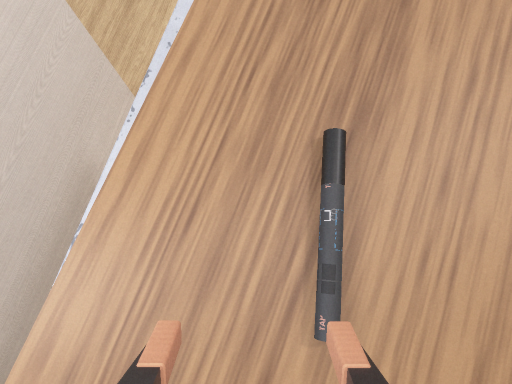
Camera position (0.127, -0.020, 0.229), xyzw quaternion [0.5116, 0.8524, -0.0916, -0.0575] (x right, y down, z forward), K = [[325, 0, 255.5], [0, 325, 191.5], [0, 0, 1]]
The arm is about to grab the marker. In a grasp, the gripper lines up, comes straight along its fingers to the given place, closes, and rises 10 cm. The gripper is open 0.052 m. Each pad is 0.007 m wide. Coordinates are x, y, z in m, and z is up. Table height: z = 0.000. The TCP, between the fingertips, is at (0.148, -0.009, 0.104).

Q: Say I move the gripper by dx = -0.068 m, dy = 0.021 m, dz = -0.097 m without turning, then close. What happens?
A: It's held firmly, and lifts cleanly.
